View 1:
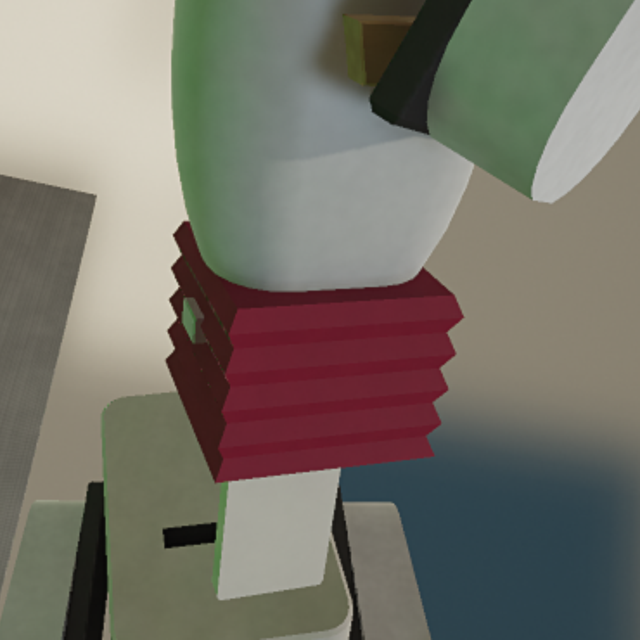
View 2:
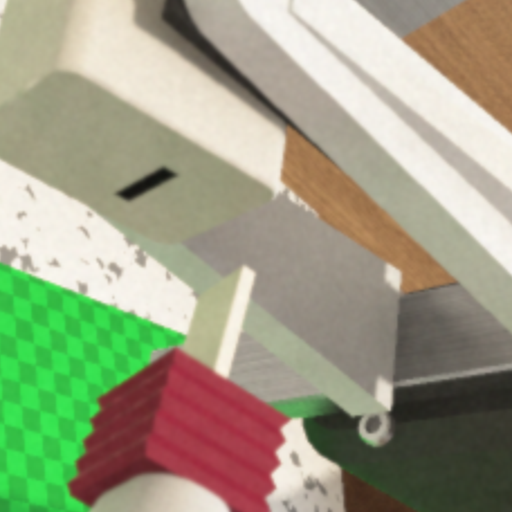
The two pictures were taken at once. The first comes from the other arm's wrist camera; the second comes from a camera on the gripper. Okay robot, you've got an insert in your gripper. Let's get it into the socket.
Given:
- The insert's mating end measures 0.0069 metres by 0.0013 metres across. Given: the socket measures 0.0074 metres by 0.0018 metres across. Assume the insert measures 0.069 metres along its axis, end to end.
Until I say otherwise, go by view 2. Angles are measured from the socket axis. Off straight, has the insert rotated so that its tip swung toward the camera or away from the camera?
Away from the camera
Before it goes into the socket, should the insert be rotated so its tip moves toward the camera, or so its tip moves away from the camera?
It should be rotated so its tip moves toward the camera.
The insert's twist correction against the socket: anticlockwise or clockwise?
The twist correction is clockwise.
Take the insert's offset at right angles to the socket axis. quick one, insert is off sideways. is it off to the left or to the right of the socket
to the right
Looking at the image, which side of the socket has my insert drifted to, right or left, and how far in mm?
Right, 8.6 mm
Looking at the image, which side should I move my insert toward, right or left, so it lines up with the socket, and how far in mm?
Left, 8.6 mm
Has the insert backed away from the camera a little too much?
Yes
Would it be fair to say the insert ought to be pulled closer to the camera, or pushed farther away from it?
pulled
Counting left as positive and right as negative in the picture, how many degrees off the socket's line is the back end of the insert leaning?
6°
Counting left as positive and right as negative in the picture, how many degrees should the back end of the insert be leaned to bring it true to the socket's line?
-6°
